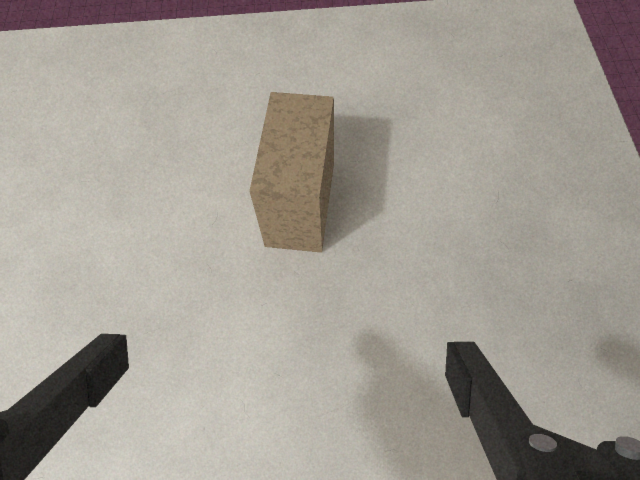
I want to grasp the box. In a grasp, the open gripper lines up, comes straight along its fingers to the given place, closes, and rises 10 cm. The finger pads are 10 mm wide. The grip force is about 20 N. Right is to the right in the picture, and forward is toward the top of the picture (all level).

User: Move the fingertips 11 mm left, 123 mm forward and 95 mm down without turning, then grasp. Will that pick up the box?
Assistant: Yes.

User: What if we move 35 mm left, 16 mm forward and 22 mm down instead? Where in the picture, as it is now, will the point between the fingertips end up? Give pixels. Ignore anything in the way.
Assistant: (186, 324)

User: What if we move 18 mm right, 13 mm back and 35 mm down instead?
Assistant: (349, 420)

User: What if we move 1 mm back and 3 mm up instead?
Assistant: (284, 355)

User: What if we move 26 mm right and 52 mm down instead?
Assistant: (369, 391)
